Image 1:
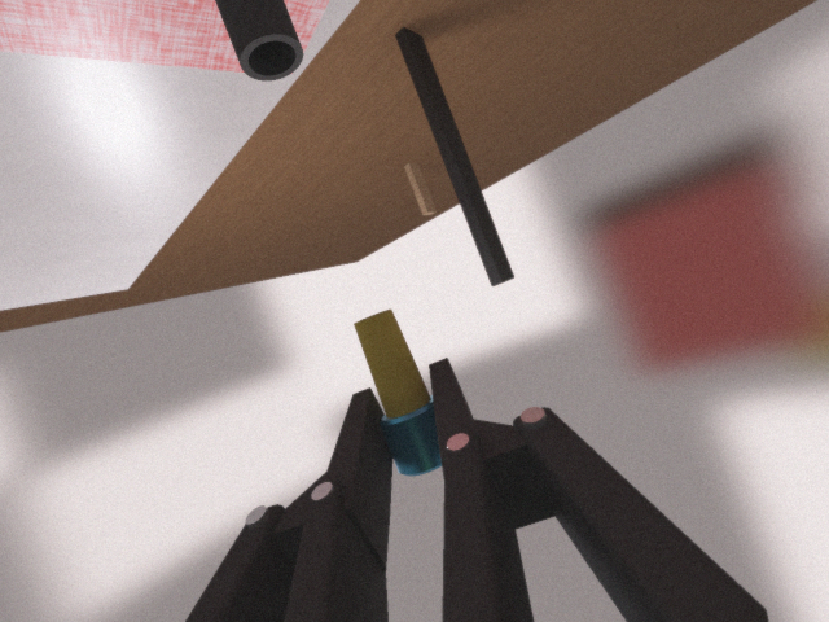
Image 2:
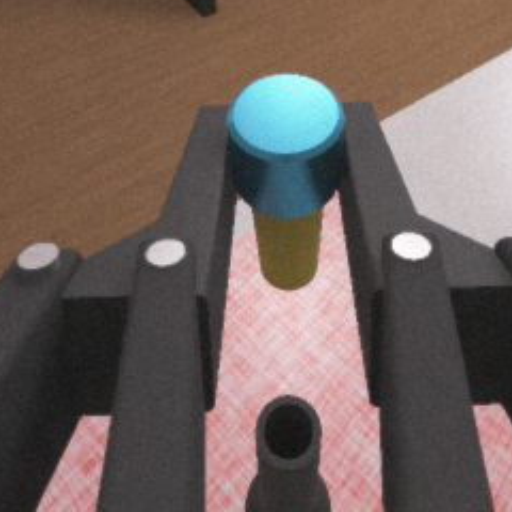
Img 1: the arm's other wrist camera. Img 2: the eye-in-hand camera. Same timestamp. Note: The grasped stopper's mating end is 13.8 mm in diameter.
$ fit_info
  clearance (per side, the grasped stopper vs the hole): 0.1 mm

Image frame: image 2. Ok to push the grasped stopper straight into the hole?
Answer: Yes. It's lined up and straight, so push it straight in.
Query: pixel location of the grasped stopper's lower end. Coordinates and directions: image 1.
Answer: (372, 316)
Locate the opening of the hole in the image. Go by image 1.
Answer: (272, 59)
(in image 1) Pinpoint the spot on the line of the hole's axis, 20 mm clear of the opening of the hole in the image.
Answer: (297, 123)
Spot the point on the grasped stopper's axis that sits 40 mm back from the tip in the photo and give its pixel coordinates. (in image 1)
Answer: (423, 443)
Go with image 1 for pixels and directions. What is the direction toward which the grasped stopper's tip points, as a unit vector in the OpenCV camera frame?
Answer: [-0.37, -0.93, 0.03]
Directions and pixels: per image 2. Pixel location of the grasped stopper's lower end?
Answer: (289, 263)
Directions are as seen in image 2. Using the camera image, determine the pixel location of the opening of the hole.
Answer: (288, 430)
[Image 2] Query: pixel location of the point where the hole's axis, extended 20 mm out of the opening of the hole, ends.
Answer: (288, 398)
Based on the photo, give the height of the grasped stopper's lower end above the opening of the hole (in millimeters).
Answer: 81 mm
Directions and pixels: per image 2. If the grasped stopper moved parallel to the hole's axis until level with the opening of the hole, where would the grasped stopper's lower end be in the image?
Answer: (288, 430)
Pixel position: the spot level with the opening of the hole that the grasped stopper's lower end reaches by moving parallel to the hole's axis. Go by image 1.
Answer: (272, 59)
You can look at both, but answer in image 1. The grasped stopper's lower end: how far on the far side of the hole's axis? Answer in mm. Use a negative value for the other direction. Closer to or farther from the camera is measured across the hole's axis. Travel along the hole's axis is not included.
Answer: 0
